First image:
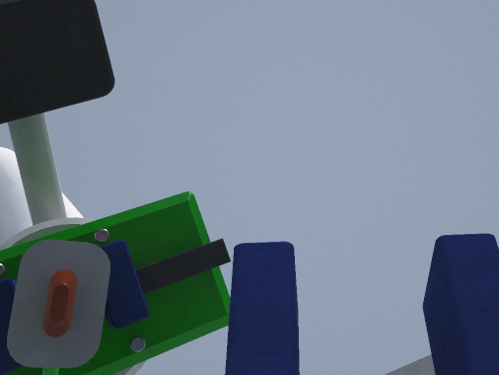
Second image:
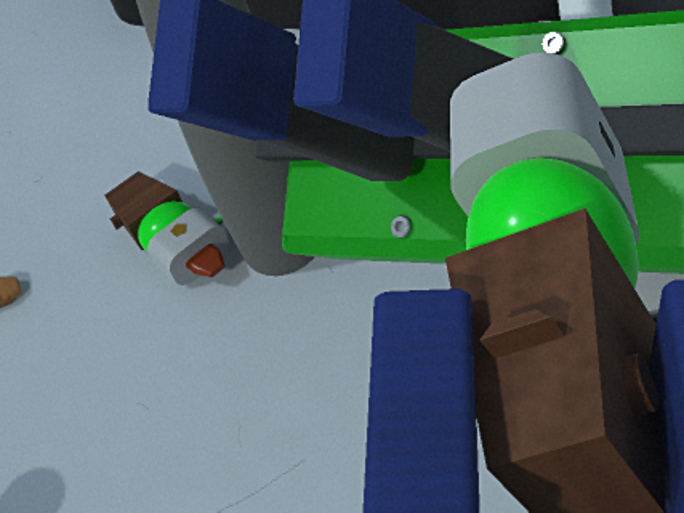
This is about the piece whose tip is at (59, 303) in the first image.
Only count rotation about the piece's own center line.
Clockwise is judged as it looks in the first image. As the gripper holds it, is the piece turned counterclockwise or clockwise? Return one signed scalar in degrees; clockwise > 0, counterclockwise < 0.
+25
